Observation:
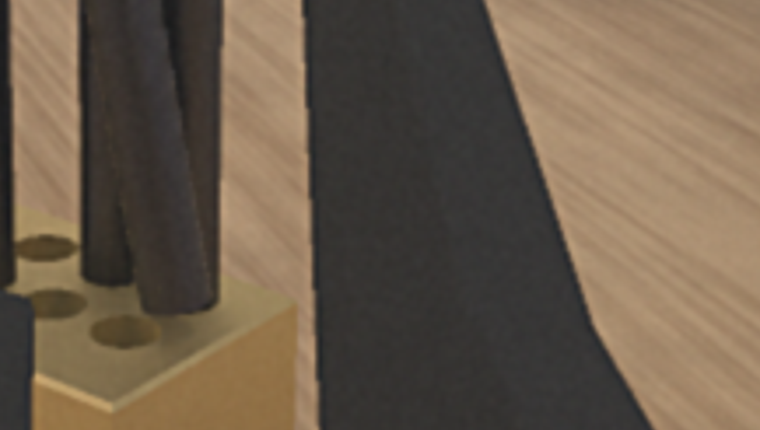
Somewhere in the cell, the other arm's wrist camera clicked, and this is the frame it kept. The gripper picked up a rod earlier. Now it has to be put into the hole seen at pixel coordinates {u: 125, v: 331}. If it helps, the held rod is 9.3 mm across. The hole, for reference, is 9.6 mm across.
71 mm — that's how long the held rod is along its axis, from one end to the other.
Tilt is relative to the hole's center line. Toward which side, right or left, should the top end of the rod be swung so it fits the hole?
right
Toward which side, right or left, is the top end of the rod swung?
left
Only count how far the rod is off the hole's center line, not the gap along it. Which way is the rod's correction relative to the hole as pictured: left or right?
Left
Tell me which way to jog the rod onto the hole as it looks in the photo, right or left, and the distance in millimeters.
Left, 6.6 millimeters
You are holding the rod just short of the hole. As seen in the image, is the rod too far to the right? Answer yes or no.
Yes
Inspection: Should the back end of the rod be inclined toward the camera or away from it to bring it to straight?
The back end should be inclined 4.6° toward the camera.
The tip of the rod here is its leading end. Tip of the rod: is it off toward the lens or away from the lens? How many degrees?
Toward the lens, 4.6°
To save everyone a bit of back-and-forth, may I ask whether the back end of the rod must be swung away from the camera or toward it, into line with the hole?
Toward
